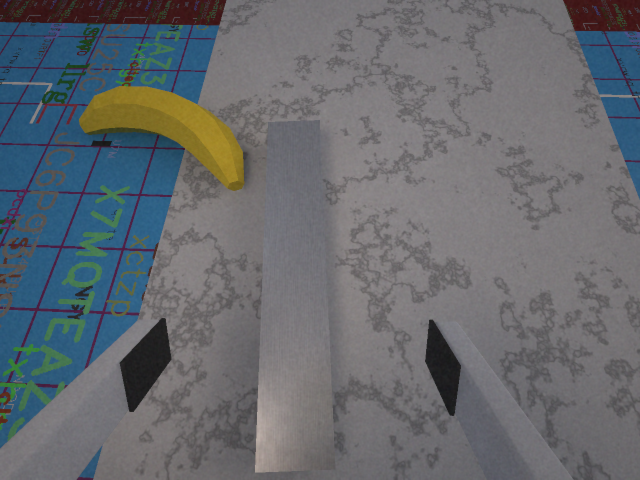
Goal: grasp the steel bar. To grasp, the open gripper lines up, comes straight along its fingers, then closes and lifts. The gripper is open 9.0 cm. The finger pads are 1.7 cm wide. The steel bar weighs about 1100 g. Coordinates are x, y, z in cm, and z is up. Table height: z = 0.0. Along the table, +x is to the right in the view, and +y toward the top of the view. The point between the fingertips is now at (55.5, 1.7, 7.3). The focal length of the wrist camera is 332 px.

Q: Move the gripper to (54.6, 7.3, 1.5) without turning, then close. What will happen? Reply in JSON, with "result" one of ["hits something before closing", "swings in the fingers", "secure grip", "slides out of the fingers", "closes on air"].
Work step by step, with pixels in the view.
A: Open fingertips: (214, 252) and (370, 252)
Their height above the table: 1.5 cm
Way in: clear.
The fingers overlap it by 1.5 cm from their tips.
Width at the pads: 3.5 cm
Once gripped, the pads press on it head-on.
Weight: about 1100 g
Center of mass: (296, 264)
The pads can hold that.
Answer: {"result": "secure grip"}
